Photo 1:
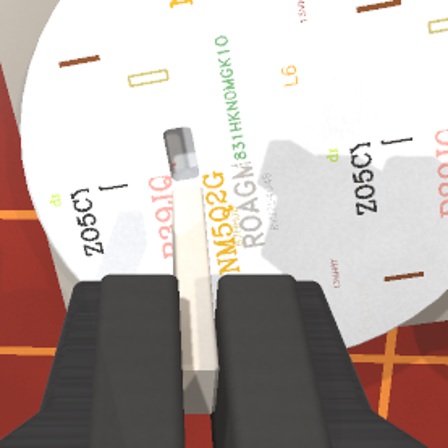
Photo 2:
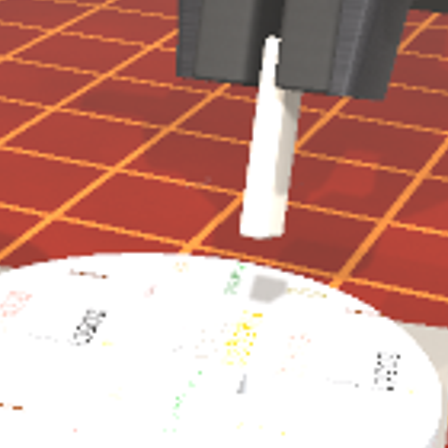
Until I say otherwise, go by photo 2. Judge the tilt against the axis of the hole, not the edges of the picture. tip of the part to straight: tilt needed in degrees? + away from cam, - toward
+18°

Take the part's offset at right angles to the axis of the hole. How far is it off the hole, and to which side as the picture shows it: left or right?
1 mm to the left

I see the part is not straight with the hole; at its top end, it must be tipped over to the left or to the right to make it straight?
It must be tipped to the left.

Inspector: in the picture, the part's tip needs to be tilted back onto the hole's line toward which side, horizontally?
Right

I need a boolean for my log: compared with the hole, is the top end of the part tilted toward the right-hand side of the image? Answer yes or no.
yes
